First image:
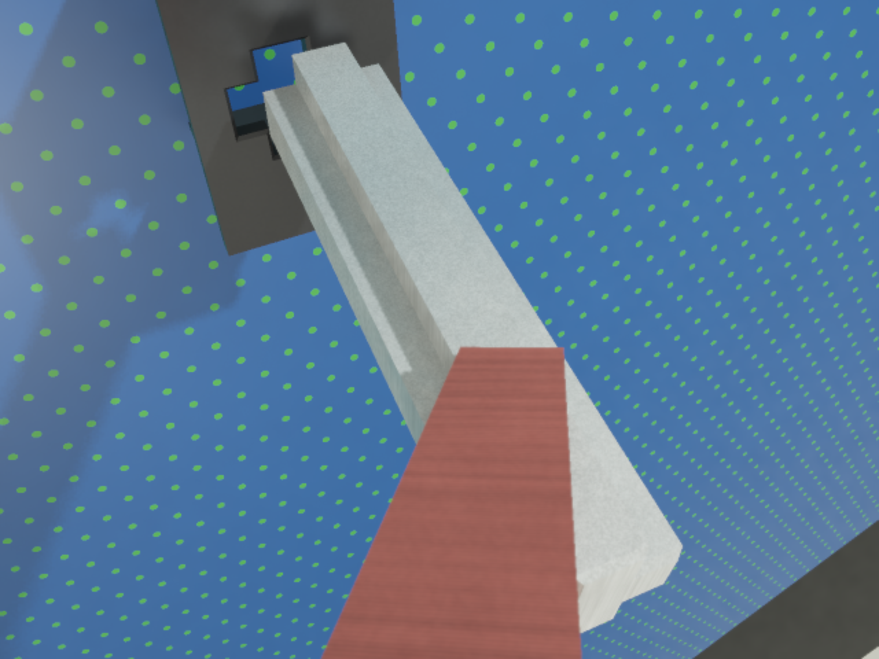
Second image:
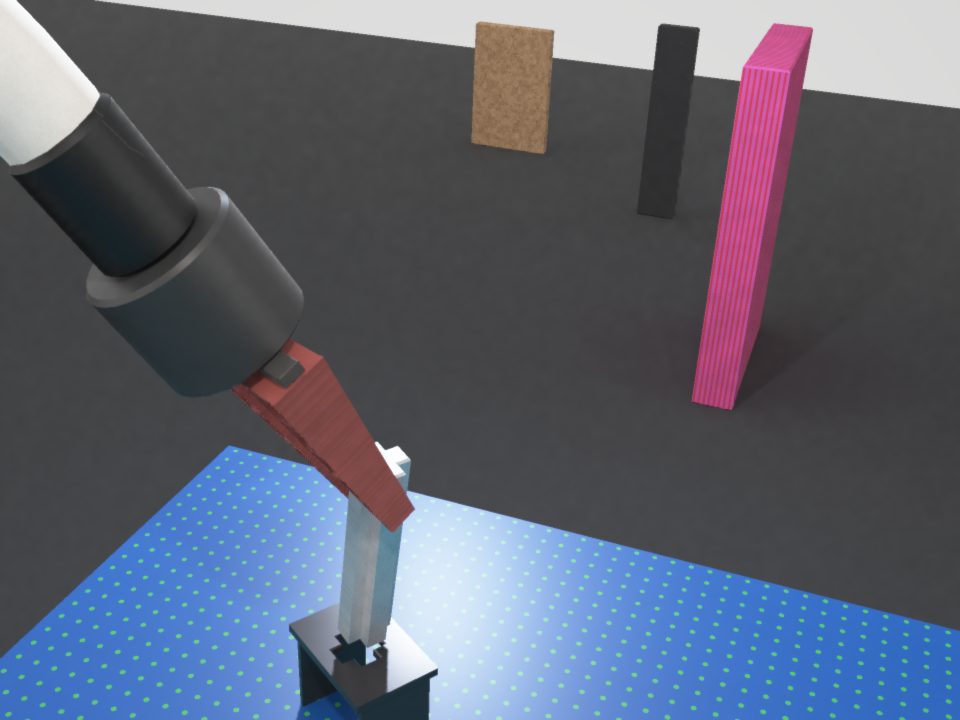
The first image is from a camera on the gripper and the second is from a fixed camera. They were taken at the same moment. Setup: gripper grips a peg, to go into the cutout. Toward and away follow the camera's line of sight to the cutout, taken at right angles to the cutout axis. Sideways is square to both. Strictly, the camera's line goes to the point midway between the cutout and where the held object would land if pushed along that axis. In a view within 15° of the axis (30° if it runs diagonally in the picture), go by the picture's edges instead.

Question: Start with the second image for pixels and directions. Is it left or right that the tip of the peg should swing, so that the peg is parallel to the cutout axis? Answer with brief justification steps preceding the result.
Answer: Tip at [363, 628]
50 mm back along its center line: [370, 562]
If it were straight, that would be at [362, 552]
The difference has a component of 7.7 px right
At about 2.01 px/mm, that's 7.7 / 2.01 = 3.8 mm
Its back end leans asin(3.8 / 50) = 4° that way, so its tip points left
So: right
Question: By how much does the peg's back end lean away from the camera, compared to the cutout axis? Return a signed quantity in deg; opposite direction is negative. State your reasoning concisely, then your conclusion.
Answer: If it were straight, the peg would be seen about 48° from end-on
It's seen about 40° from end-on
Its back end leans 48 - 40 = 8° closer to the camera, so its tip points farther from the camera
So: -8
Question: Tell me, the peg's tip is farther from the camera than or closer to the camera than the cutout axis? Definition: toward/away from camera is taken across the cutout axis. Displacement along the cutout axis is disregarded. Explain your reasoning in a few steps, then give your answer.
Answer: The second image: tip at [363, 628], cutout at [357, 646]
The first image: tip at [322, 96], cutout at [290, 100]
Let g be the gap along the axis, d the offset away from the second image's camera, and s the offset to the right in the second image
s ≈ 3.2 mm
In the second image it looks 9.0 mm out along the axis: 0.73 g + 0.68 d = 9.0
In the first image it looks 2.7 mm out along the axis: 0.51 g - 0.55 d + 0.66 s = 2.7
Solving: g = 7.1 mm, d = 5.6 mm
So: farther
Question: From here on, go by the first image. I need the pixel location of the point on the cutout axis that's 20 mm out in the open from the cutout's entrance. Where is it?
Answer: [318, 144]
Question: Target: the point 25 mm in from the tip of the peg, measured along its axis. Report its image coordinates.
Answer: [362, 170]
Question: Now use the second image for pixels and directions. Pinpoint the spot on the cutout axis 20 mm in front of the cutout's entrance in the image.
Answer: [357, 617]
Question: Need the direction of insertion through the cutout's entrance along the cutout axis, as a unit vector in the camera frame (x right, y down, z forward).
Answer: [-0.04, 0.88, 0.48]
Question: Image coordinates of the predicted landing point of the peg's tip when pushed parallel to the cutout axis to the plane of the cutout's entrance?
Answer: [364, 638]
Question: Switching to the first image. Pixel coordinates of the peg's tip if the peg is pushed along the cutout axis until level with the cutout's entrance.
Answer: [312, 81]
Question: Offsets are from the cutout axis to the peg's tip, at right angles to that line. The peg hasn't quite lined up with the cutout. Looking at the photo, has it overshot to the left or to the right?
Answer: It has overshot to the right.
